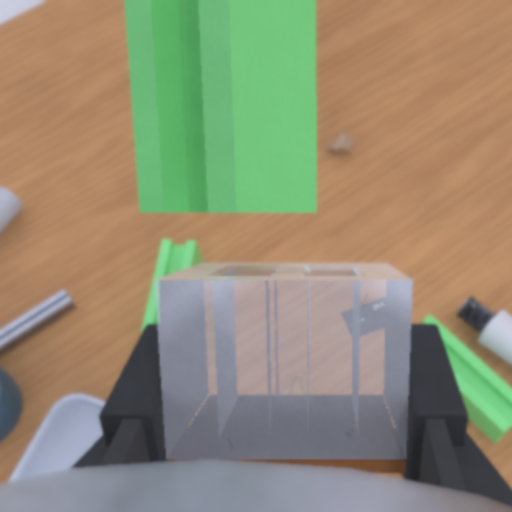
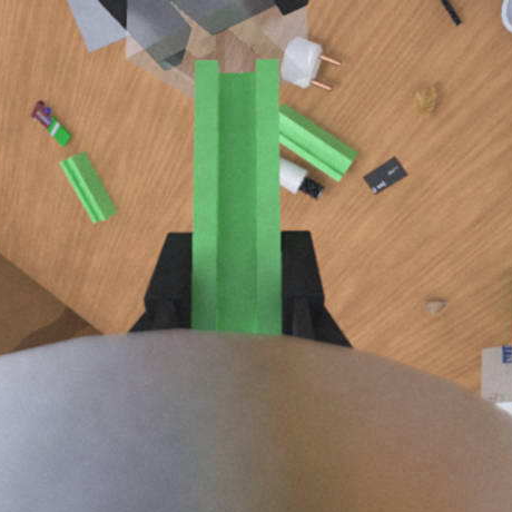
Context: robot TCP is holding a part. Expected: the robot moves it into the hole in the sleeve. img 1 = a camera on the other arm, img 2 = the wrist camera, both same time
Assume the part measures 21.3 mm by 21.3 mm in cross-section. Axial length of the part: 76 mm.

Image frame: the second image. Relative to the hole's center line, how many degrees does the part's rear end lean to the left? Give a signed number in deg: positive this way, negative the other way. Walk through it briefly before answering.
Tip at [238, 82]
50 mm back along its center line: [238, 259]
If it were straight, that would be at [239, 259]
The difference has a component of 0.8 px to the left
At about 3.77 px/mm, that's 0.8 / 3.77 = 0.2 mm
Its rear end leans asin(0.2 / 50) = 0° that way
Answer: 0
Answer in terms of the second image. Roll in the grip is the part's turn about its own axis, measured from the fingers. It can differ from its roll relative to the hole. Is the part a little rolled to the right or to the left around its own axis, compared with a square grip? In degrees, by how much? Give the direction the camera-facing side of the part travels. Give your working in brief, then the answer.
Across its tip, its midline runs from [200, 83] to [277, 82]
Square in the fingers, that would run from [200, 83] to [277, 82]
So it's rolled about 0°
Answer: 0°
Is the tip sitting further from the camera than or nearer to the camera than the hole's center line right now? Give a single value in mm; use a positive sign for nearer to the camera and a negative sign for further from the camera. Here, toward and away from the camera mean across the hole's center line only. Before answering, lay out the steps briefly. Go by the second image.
The second image: tip at [238, 82], hole at [220, 67]
The first image: tip at [230, 212], hole at [290, 269]
Let g be the gap along the axis, d the offset away from the second image's camera, and s the offset to the right in the second image
s ≈ 5.3 mm
In the second image it looks 3.6 mm out along the axis: 0.85 g + 0.53 d - 0.01 s = 3.6
In the first image it looks -10.1 mm across the axis (right is positive): 0.65 d - 0.76 s = -10.1
Solving: g = 10.1 mm, d = -9.3 mm
Answer: 9.3
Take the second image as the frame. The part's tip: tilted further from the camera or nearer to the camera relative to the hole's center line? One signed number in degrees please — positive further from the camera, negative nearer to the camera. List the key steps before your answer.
Tip at [238, 82]
50 mm back along its center line: [238, 259]
If it were straight, that would be at [239, 259]
The difference has a component of 0.2 px nearer to the camera
At about 0.59 px/mm, that's 0.2 / 0.59 = 0.3 mm
Its rear end leans asin(0.3 / 50) = 0° that way
Answer: 0
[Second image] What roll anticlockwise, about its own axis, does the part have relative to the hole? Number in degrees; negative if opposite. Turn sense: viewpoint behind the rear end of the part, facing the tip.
-34
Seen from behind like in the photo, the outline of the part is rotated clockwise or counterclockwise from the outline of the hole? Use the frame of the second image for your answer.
clockwise
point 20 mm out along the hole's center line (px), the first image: [288, 153]
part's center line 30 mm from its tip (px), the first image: [223, 18]
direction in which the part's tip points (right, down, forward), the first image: [0.00, 0.97, 0.26]
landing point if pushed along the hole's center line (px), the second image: [238, 49]
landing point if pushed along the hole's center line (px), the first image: [232, 271]
